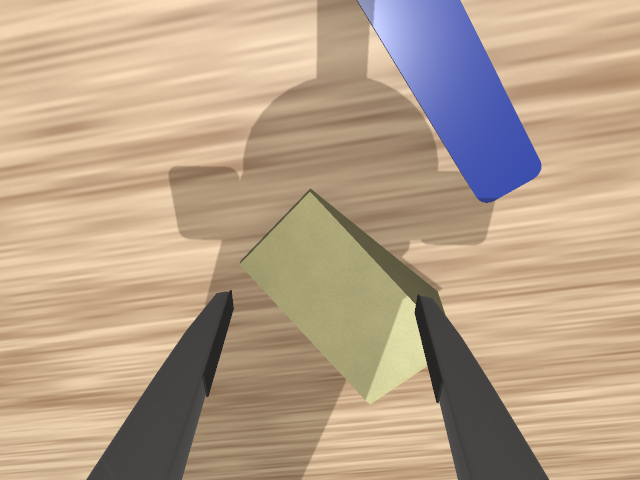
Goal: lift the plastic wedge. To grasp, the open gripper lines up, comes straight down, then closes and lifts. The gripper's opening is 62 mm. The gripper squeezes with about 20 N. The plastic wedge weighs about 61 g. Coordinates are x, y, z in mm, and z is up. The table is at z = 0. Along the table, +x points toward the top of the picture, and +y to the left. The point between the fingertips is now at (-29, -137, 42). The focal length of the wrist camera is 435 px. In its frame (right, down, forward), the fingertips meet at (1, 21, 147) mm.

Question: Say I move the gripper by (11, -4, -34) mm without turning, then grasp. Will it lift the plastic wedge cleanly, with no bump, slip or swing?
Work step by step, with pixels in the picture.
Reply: Open fingertips: (256, 221) and (414, 224)
Their height above the table: 8 mm
Way in: clear.
The fingers overlap it by 4 mm from their tips.
They meet a corner or a slope.
That's too steep for friction to hold.
Answer: No

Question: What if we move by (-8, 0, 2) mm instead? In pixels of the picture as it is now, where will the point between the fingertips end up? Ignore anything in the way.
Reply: (323, 323)
